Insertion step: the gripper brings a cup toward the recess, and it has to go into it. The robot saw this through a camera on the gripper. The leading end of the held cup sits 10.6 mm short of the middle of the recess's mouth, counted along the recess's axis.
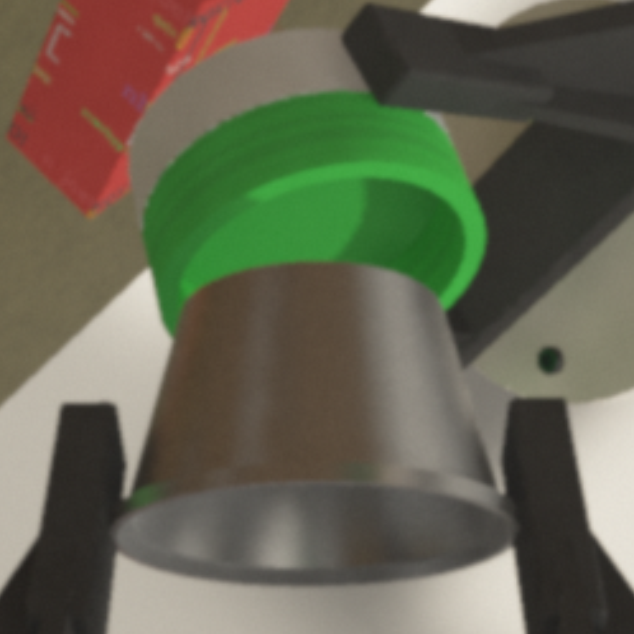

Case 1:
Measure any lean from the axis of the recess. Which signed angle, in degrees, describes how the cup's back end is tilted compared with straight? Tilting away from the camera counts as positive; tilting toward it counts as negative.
+8.5°

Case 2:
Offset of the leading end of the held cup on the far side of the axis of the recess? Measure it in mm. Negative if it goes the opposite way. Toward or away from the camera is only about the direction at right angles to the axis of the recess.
-7

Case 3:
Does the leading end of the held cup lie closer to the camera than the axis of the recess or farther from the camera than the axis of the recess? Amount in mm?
Closer, 7 mm
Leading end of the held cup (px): (311, 320)
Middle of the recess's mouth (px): (324, 278)
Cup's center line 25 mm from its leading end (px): (314, 518)
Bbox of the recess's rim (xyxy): [179, 177, 465, 363]
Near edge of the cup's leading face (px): (287, 262)
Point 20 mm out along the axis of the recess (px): (363, 404)
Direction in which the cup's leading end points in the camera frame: [-0.01, -0.91, 0.42]
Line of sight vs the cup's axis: 65.9°
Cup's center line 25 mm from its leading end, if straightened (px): (365, 497)
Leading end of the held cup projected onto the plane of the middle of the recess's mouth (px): (291, 253)
